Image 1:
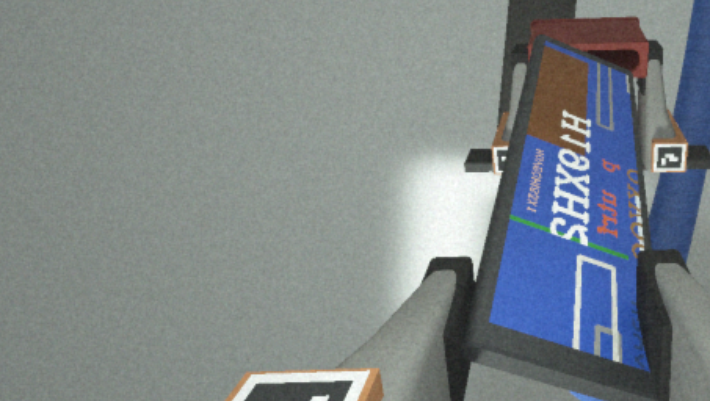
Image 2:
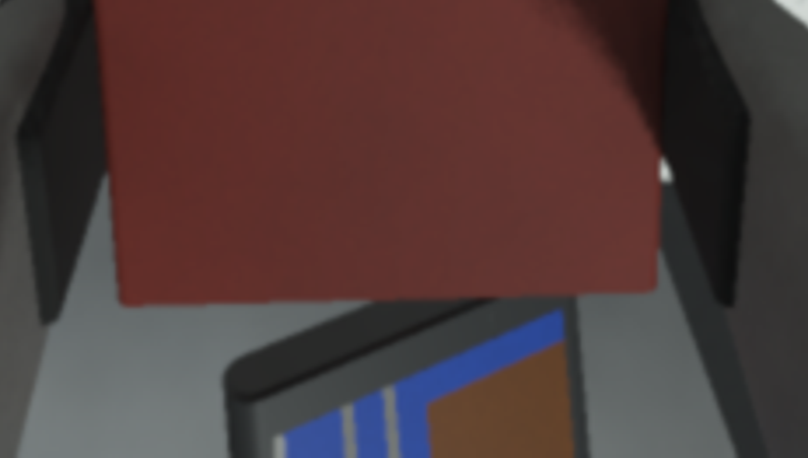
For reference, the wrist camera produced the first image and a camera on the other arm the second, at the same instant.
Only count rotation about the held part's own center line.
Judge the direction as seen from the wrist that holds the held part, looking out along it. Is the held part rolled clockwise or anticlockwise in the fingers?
clockwise
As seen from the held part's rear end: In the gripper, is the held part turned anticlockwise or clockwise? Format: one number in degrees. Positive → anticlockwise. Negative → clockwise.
-25
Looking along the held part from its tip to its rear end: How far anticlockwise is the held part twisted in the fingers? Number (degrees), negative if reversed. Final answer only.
25
